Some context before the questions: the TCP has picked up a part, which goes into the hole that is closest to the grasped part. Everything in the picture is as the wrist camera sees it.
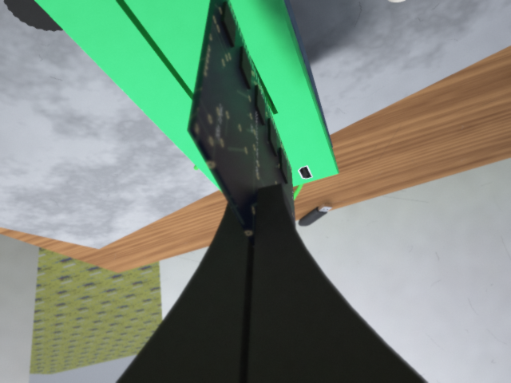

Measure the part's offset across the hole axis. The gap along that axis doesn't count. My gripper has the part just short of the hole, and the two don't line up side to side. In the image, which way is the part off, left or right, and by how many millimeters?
Right, 3 mm
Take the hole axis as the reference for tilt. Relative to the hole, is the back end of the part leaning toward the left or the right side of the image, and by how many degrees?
Toward the left side, 7 degrees
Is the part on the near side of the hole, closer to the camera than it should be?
Yes
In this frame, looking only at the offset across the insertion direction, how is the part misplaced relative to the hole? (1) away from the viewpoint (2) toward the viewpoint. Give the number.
2
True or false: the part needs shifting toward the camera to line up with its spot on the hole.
False
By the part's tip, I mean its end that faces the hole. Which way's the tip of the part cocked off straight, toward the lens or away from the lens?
Away
